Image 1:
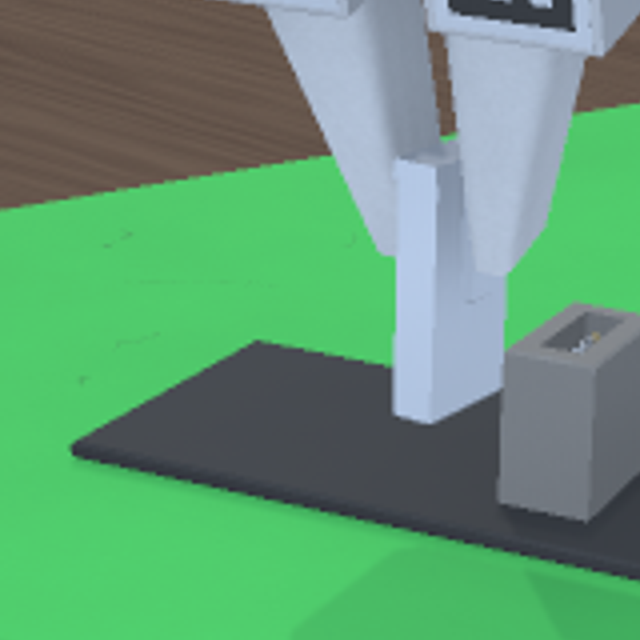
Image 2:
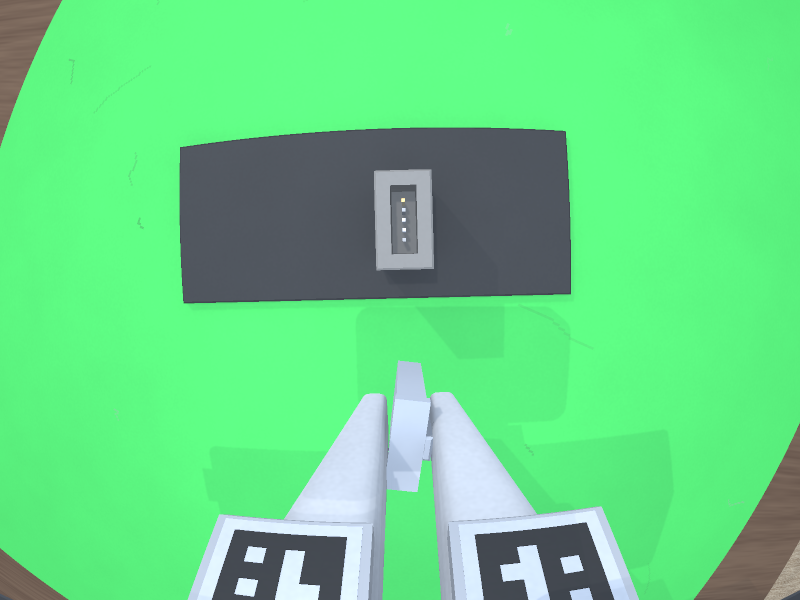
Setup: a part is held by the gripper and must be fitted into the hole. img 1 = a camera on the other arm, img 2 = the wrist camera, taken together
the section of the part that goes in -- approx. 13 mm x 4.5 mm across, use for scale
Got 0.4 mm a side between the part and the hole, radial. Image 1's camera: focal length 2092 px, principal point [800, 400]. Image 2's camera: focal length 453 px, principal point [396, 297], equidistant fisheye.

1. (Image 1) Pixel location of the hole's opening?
[583, 332]

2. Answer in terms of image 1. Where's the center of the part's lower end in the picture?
[448, 403]

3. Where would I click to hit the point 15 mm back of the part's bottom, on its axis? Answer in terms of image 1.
[453, 264]

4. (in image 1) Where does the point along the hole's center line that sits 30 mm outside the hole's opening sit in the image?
[595, 83]

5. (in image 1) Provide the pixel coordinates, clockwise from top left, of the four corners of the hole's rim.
[539, 345], [586, 311], [626, 319], [581, 353]

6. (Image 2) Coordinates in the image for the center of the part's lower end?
[405, 392]

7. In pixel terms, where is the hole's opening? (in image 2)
[403, 219]

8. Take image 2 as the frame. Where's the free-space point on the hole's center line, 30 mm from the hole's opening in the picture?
[403, 204]

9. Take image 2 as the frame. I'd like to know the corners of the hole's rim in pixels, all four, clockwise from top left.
[389, 185], [416, 184], [418, 253], [391, 254]

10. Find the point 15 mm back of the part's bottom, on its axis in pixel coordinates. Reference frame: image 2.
[406, 418]

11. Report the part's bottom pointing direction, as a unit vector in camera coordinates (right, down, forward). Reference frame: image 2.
[0.01, -0.09, 1.00]

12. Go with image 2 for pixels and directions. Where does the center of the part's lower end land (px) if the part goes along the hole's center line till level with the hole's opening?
[405, 388]

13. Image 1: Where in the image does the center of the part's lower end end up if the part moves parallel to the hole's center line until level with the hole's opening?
[448, 428]

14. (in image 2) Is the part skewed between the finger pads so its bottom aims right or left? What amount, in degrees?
0 deg

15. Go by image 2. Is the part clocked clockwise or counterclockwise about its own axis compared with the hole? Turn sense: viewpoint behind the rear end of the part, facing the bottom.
clockwise

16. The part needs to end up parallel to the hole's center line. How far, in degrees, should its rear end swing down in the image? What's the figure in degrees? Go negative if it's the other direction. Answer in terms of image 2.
1

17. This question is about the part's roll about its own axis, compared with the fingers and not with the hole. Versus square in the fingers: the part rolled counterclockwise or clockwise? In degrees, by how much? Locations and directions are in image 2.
8 deg clockwise

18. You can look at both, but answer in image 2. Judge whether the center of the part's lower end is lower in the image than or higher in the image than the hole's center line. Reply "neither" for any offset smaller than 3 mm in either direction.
lower

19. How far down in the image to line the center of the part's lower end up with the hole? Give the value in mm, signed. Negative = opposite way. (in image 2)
-34.4
